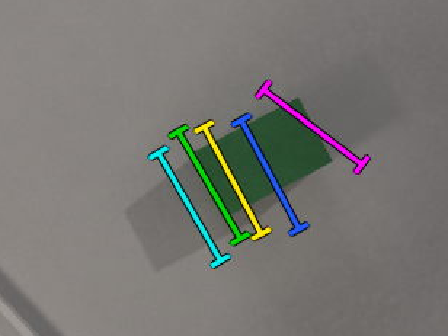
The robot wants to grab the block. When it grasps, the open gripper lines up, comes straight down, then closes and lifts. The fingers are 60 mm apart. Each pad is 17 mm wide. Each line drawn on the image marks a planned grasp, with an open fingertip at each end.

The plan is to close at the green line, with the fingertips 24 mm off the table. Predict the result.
It's held firmly, and lifts cleanly.
